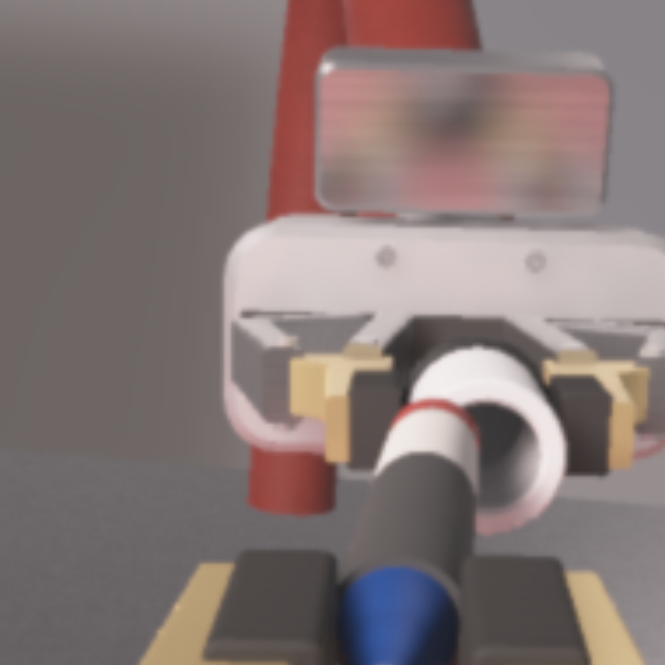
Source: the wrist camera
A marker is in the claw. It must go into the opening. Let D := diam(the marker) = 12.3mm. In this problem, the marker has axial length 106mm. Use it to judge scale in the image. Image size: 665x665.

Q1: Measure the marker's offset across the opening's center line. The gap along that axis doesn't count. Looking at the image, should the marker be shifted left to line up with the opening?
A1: No

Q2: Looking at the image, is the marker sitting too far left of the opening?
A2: Yes

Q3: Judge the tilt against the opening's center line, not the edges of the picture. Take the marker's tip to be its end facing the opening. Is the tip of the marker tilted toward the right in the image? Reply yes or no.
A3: yes

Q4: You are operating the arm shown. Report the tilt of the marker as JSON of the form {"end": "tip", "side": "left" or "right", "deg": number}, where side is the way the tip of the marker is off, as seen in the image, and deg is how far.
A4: {"end": "tip", "side": "right", "deg": 3}

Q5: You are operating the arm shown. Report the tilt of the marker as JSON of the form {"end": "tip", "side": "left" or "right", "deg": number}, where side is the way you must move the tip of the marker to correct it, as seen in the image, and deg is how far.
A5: {"end": "tip", "side": "left", "deg": 3}

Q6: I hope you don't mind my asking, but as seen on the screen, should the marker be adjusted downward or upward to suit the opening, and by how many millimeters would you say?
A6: Downward, 3 mm

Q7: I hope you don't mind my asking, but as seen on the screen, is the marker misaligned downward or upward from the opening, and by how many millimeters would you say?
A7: Upward, 3 mm
